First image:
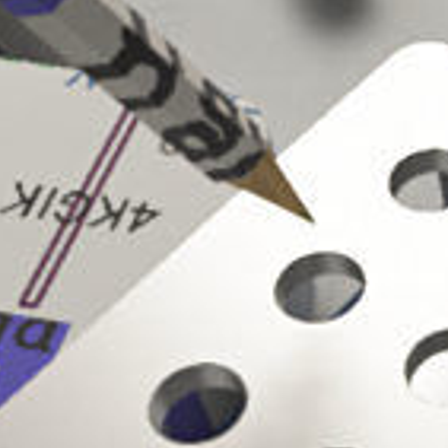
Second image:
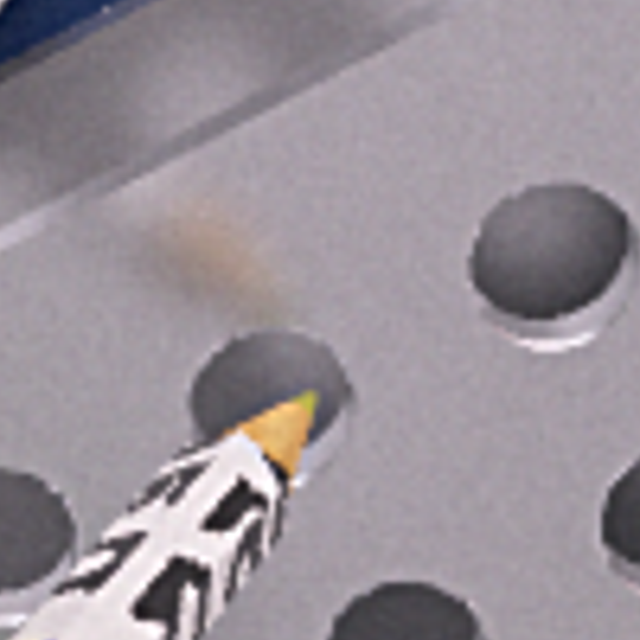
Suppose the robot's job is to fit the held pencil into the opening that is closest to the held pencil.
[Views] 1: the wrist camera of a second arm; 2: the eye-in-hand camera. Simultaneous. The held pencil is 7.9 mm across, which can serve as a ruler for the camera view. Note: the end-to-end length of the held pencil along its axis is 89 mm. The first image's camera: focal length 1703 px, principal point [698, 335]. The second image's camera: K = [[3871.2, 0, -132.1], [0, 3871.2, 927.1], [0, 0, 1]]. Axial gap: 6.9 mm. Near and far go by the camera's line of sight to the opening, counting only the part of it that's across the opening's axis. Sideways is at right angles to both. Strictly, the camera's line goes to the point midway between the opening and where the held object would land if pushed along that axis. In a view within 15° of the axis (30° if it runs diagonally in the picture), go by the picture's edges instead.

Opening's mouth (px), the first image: [320, 286]
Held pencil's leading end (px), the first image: [315, 223]
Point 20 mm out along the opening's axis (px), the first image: [285, 173]
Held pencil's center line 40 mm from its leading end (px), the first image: [96, 30]
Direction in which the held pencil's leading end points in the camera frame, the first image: [0.33, 0.41, 0.85]
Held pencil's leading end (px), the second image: [311, 397]
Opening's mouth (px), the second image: [271, 409]
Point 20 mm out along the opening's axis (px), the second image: [296, 528]
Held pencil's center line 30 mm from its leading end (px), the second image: [157, 579]
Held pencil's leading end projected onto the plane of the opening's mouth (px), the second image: [302, 359]
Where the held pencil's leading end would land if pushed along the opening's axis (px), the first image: [325, 260]
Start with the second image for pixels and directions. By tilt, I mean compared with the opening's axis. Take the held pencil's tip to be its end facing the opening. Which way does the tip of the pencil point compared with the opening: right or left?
Right
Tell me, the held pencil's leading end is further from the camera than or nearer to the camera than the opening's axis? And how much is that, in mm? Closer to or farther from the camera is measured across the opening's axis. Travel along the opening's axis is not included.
Nearer, 2.8 mm
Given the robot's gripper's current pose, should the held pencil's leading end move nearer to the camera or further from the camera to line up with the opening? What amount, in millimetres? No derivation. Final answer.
Further, 2.8 mm
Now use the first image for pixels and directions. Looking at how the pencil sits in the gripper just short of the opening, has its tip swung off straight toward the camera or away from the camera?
Its tip has swung 3.1° away from the camera.
